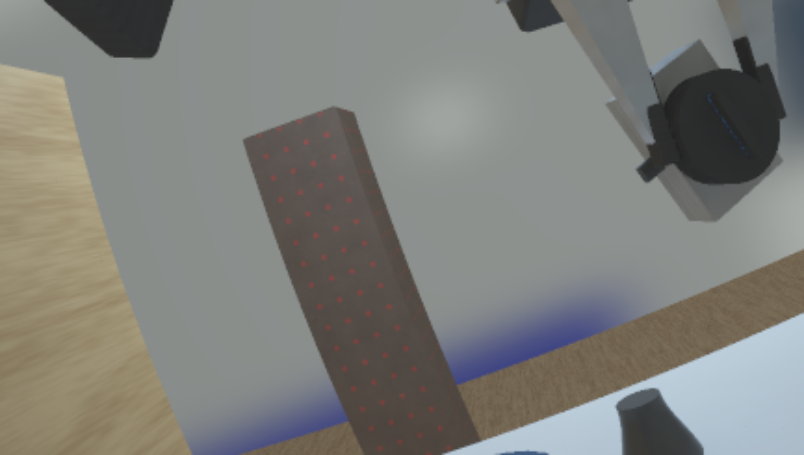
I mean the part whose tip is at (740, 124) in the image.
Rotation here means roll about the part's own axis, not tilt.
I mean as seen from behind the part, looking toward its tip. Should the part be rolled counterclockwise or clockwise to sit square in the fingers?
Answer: counterclockwise
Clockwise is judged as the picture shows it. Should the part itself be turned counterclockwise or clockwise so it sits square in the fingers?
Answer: clockwise
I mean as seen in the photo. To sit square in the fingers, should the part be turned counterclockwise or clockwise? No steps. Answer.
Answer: clockwise
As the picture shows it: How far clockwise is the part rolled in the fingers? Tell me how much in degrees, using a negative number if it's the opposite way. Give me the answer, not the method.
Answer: -17.1
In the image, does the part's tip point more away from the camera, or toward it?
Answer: toward
